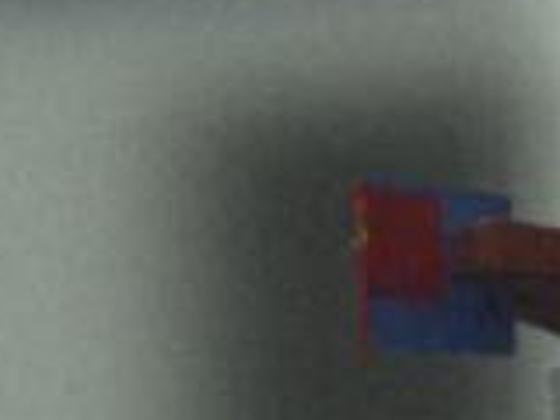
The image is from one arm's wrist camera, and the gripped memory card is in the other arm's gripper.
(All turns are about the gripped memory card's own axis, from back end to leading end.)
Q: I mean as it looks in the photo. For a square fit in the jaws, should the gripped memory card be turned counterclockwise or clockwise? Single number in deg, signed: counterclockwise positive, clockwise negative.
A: 8
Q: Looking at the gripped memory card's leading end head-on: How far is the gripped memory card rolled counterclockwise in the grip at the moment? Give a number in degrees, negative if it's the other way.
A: -8
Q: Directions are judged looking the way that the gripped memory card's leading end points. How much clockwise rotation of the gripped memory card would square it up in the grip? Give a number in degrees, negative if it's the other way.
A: 8
